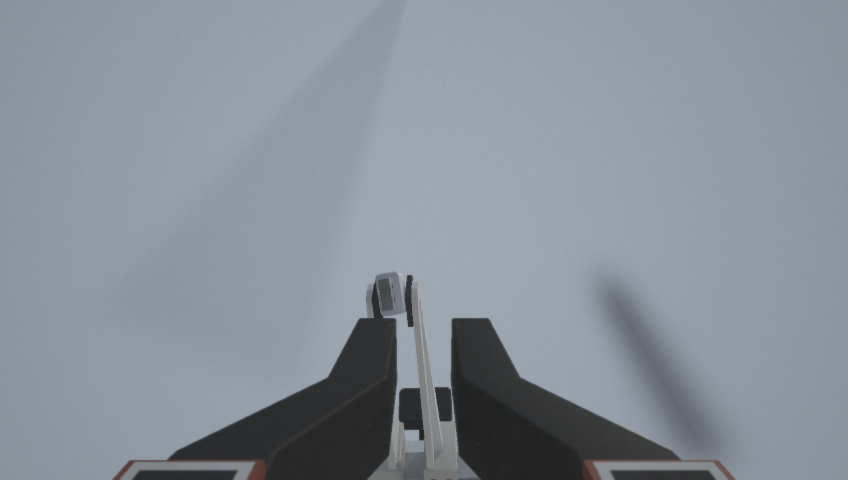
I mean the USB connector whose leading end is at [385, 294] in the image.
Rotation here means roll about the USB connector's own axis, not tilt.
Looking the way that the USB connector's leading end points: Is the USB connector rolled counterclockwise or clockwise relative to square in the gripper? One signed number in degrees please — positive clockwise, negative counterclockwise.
7.5
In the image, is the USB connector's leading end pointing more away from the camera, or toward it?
toward
